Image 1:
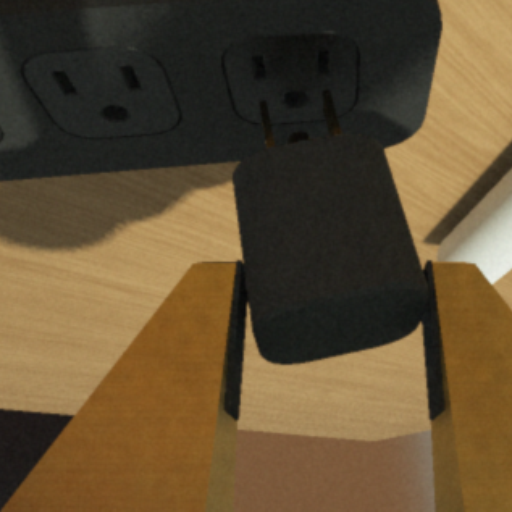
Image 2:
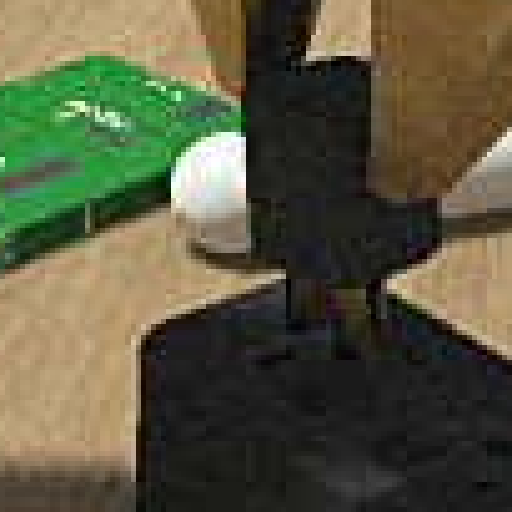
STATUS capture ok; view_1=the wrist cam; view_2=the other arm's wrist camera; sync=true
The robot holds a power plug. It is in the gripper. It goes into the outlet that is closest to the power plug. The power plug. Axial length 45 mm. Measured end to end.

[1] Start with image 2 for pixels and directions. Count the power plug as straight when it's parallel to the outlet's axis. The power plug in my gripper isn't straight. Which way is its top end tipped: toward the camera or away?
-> Away from the camera.
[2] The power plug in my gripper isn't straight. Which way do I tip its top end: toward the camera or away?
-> Toward the camera.
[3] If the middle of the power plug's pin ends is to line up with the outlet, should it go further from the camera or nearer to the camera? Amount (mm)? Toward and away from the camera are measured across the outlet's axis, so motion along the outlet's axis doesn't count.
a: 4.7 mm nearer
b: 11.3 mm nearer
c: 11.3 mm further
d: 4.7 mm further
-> a
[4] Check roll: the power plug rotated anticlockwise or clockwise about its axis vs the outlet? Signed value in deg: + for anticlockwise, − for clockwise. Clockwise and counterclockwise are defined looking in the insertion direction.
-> -0.8
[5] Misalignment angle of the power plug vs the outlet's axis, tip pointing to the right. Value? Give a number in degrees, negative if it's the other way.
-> 7.0
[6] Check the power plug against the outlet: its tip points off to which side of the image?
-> Right
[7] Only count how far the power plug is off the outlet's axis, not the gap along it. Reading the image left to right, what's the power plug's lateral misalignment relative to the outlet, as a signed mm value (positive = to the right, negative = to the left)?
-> +4.8 mm
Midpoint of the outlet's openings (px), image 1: x=293, y=82
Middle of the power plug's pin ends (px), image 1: x=296, y=119
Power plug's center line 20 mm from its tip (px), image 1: x=314, y=201
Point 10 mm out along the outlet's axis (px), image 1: x=296, y=122
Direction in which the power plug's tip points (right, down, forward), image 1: [-0.21, -0.77, 0.60]
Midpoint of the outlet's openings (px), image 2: x=321, y=364
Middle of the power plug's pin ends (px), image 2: x=350, y=330
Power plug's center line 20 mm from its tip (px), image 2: x=344, y=224
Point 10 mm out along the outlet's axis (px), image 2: x=324, y=313
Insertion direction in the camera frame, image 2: [-0.06, 0.89, 0.44]
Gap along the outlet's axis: 4.6 mm
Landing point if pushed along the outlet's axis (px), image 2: x=349, y=353
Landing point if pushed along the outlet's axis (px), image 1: x=295, y=102
